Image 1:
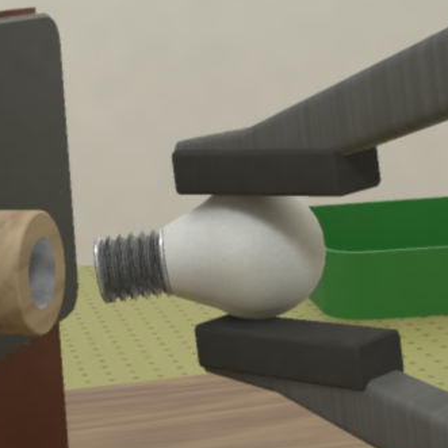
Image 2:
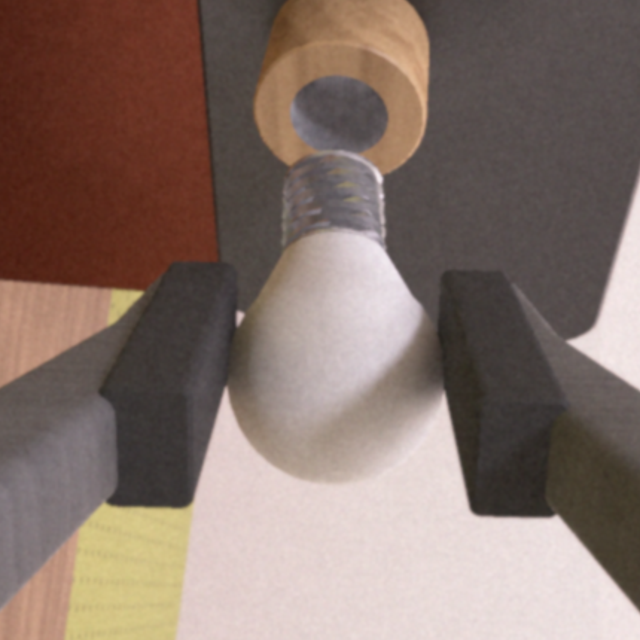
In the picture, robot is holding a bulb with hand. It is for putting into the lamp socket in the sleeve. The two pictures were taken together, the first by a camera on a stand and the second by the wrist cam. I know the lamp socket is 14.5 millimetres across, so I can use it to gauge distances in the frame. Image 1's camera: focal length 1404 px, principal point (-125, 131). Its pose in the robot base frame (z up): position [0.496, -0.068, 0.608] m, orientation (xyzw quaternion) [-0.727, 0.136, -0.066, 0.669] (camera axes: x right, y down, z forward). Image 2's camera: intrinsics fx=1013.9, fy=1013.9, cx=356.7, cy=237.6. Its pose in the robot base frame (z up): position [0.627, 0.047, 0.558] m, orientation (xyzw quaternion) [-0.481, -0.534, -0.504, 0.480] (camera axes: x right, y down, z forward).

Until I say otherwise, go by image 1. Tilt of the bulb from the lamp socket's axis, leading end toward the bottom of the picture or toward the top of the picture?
Down

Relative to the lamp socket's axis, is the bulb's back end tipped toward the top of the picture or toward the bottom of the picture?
Up

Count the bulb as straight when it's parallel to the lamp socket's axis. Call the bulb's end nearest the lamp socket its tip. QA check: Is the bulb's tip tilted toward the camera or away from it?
The tip is tilted 11° toward the camera.

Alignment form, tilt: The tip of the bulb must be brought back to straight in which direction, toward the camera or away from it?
The tip must be brought back 11° away from the camera.

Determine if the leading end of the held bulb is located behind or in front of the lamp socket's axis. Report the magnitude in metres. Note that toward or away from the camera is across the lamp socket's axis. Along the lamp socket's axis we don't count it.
Behind, 0.0020 m

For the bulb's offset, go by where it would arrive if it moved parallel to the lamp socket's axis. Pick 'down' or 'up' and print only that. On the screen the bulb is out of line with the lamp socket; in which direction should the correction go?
down

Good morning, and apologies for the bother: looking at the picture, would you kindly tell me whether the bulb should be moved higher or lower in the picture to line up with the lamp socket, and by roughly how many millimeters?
Lower, by 0.7 mm
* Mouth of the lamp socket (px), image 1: (42, 272)
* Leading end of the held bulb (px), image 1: (100, 270)
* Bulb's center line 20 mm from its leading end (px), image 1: (200, 257)
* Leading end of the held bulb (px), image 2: (332, 178)
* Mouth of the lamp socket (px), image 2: (339, 116)
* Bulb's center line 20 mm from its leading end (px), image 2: (334, 301)
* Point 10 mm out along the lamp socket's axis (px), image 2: (332, 159)
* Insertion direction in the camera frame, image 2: [0.08, -0.68, 0.73]
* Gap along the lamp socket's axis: 0.0118 m
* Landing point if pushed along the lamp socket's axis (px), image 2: (340, 128)
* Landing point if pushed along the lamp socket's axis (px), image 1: (46, 269)
